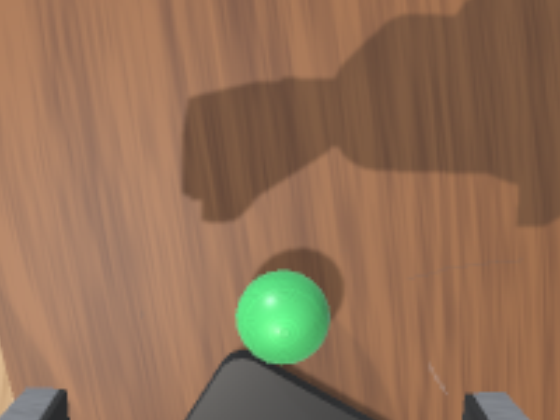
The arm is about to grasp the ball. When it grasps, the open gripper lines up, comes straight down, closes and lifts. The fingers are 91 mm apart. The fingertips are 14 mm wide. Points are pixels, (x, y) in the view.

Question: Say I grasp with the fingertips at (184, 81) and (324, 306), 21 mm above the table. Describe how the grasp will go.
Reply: A finger hits the ball on the way in.
